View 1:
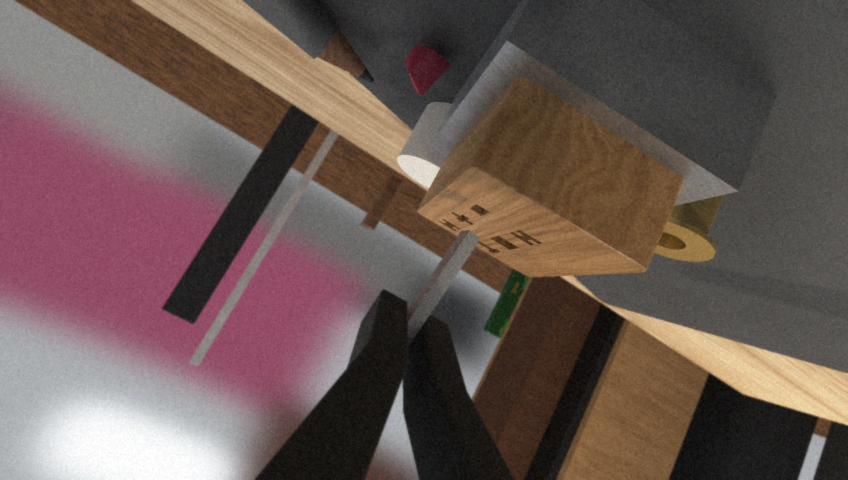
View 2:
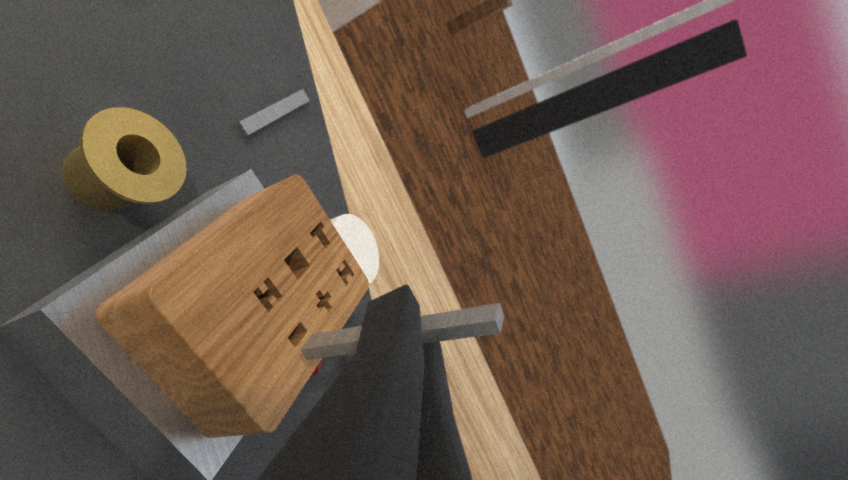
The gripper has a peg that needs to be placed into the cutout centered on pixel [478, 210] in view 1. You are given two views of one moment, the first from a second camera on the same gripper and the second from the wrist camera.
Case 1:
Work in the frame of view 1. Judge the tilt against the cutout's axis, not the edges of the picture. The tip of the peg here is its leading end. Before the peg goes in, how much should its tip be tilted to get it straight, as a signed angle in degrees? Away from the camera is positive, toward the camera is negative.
+2°
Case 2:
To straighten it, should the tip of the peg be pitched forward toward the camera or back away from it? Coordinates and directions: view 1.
The tip should be pitched back away from the camera.
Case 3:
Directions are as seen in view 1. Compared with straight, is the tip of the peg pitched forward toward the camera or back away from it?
The tip is pitched forward toward the camera.
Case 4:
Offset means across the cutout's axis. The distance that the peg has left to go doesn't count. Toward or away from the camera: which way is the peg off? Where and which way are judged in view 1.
Toward the camera
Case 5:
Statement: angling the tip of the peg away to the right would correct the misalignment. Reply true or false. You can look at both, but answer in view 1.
false
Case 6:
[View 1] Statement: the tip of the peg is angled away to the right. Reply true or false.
true
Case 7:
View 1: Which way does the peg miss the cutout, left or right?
right
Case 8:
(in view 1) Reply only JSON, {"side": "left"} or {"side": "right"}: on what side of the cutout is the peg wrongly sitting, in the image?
{"side": "right"}
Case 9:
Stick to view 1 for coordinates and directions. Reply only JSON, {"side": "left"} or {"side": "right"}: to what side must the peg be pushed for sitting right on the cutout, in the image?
{"side": "left"}
